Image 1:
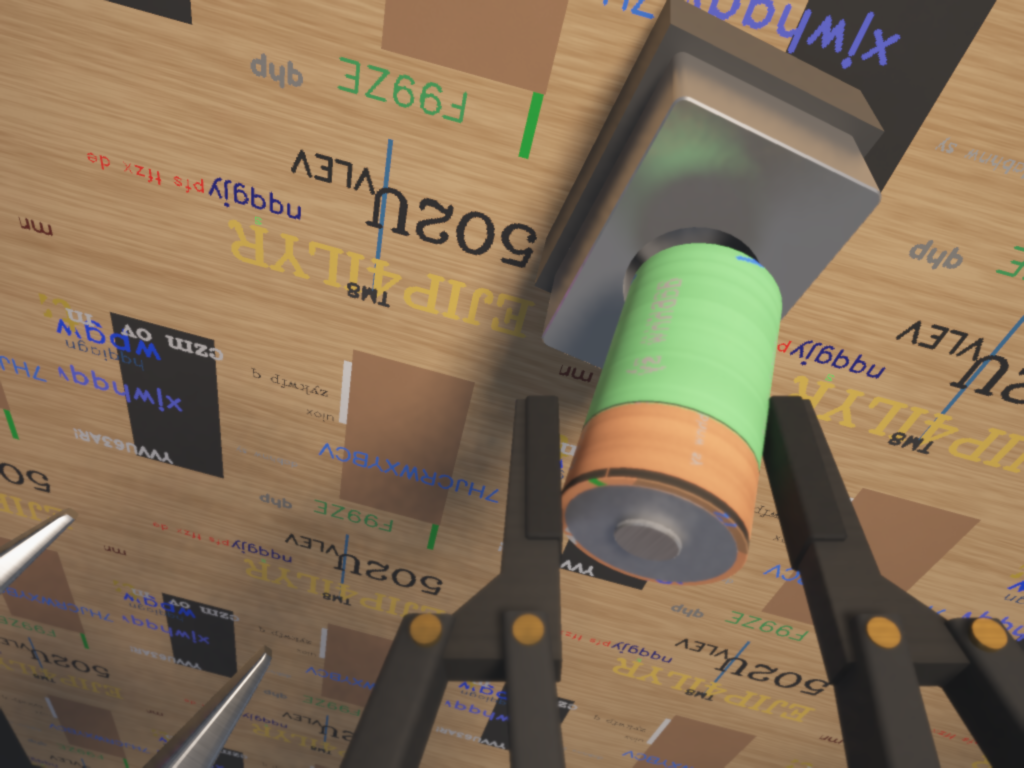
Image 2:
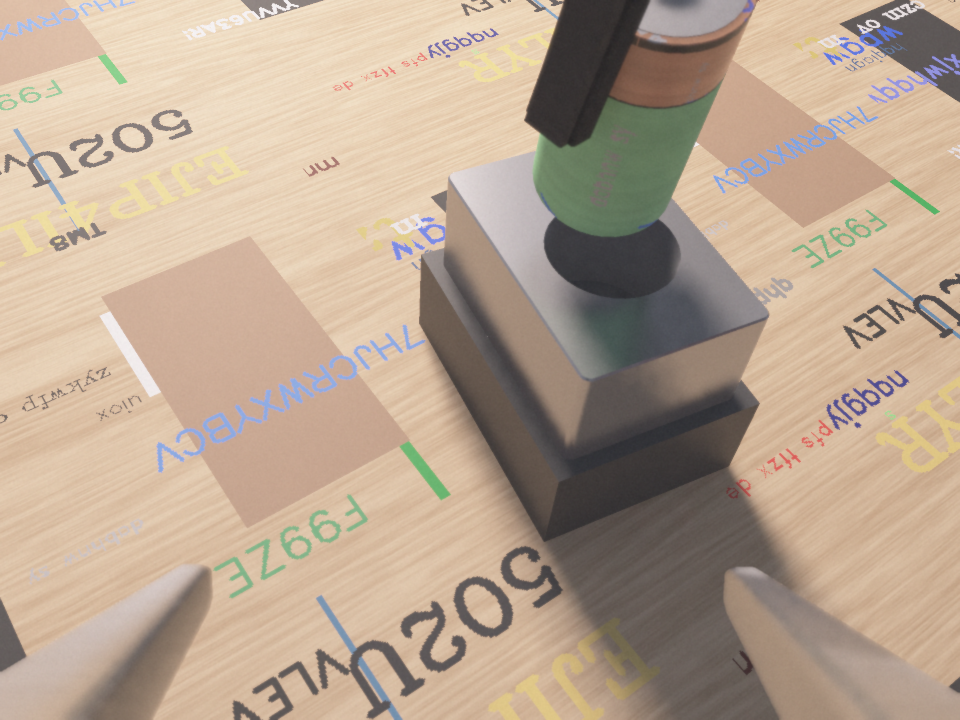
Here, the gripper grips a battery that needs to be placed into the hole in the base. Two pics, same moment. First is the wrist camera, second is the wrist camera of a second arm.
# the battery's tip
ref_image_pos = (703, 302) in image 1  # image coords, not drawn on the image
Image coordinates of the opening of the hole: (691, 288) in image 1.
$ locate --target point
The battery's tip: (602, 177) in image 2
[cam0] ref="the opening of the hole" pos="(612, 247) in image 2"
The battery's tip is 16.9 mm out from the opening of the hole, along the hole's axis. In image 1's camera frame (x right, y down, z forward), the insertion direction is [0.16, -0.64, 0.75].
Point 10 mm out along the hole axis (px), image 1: (693, 311)
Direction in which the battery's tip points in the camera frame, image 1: [0.31, -0.73, 0.61]
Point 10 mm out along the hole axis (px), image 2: (619, 217)
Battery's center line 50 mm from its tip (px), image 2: (653, 18)
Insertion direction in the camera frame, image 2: [-0.07, 0.62, 0.78]
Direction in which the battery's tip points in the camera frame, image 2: [-0.08, 0.43, 0.90]
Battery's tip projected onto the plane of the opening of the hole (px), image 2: (591, 230)
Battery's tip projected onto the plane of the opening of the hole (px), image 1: (700, 263)
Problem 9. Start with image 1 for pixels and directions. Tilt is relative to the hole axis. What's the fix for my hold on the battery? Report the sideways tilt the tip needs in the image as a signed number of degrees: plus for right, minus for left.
-11°
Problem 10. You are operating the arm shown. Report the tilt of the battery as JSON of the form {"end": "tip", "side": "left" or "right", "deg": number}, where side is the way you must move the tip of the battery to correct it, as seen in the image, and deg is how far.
{"end": "tip", "side": "left", "deg": 11}
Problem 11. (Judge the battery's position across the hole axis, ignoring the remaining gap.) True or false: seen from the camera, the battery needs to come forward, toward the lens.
False
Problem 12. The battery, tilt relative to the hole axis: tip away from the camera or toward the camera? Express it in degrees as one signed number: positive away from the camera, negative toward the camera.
-7
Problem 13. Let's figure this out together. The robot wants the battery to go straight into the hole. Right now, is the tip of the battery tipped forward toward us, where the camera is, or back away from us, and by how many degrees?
Forward toward us, 7 degrees.
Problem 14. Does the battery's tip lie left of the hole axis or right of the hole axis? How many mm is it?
Right, 2.4 mm
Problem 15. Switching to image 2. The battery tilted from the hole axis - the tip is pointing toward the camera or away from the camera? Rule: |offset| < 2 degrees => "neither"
Away
